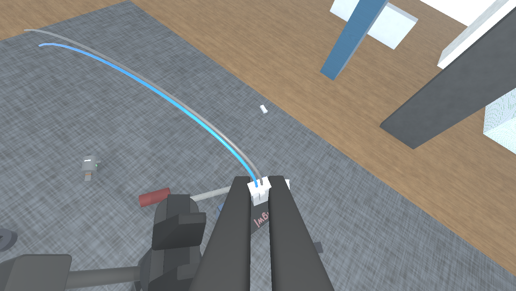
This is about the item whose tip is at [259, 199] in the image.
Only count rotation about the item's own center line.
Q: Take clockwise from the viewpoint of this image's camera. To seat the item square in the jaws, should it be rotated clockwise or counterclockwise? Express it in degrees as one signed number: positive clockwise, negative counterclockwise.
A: 21
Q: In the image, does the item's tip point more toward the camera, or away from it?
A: Away
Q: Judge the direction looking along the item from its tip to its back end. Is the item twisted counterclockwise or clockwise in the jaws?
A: Clockwise
